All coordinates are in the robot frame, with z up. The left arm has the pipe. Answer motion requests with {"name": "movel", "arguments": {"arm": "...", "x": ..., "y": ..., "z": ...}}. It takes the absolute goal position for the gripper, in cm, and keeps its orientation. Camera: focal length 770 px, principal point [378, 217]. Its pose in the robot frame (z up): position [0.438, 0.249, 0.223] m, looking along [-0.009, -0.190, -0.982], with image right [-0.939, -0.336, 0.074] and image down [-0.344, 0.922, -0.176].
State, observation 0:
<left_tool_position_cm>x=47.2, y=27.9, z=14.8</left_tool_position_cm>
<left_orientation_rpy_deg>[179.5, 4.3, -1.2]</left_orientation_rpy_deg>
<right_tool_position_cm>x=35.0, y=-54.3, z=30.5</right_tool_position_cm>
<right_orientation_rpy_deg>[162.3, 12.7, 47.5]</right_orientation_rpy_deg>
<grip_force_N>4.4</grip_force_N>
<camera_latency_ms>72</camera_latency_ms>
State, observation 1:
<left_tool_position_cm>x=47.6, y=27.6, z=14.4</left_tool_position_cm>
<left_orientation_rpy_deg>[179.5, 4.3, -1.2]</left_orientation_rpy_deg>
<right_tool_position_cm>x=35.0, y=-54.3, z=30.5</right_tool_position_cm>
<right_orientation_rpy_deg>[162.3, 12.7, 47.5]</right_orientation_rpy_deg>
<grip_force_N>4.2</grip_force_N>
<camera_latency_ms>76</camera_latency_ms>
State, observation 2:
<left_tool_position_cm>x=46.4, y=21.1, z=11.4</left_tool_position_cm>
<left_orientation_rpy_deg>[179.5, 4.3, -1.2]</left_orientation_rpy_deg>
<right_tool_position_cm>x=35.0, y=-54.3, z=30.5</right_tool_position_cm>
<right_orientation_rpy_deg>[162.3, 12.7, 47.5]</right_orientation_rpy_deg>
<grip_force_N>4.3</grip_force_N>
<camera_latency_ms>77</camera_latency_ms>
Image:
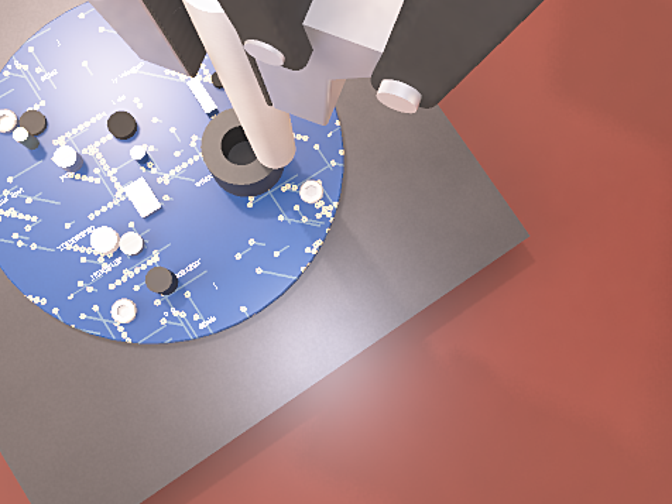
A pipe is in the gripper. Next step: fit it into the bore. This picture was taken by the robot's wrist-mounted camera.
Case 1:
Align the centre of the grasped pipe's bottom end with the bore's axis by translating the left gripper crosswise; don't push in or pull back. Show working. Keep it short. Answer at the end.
Now at x=46.4, y=21.1, z=11.4
Move by x=0.9, y=0.2, z=0.0
x: 46.4 + 0.9 = 47.3
y: 21.1 + 0.2 = 21.3
z: 11.4 + 0.0 = 11.4
=> {"name": "movel", "arguments": {"arm": "left", "x": 47.3, "y": 21.3, "z": 11.4}}
